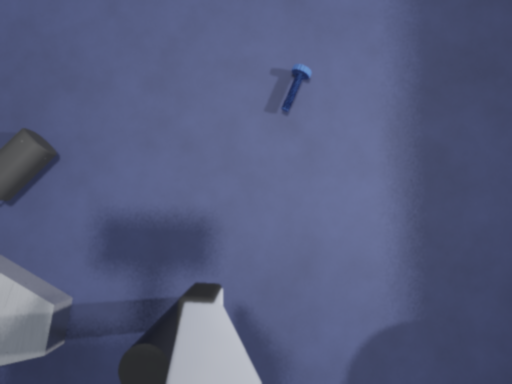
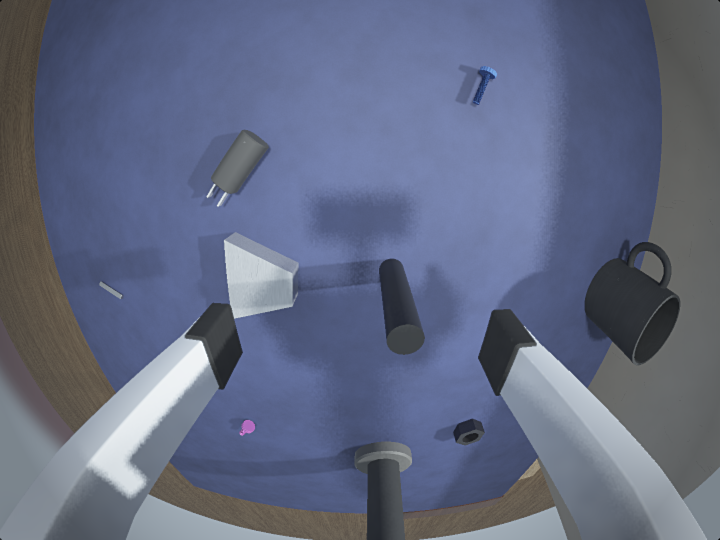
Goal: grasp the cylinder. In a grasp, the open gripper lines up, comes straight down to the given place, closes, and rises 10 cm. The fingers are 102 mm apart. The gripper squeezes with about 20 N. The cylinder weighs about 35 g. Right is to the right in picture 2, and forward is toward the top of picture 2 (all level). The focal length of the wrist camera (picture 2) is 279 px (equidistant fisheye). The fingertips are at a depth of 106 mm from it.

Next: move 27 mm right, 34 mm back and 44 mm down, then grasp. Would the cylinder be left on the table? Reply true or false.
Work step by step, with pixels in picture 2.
Open fingertips: (320, 336) and (486, 335)
Their height above the table: 96 mm
Way in: clear.
The fingers overlap it by 4 mm from their tips.
Width at the pads: 21 mm
Once gripped, the pads press on it head-on.
Weight: about 35 g
Center of mass: (397, 297), 0 mm horizontally from the middle of where it's gripped
The pads can hold that.
Answer: false

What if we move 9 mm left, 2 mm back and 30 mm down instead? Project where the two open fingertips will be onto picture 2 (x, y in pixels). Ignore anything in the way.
(243, 297) and (445, 303)

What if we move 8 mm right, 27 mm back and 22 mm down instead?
(279, 348) and (472, 350)

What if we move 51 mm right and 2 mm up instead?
(360, 338) and (575, 329)

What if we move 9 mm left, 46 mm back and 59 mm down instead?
(272, 334) and (424, 338)

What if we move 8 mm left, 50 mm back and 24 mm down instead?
(260, 373) and (436, 379)

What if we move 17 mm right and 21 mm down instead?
(288, 305) and (500, 307)

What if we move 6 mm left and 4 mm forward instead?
(223, 321) and (473, 328)
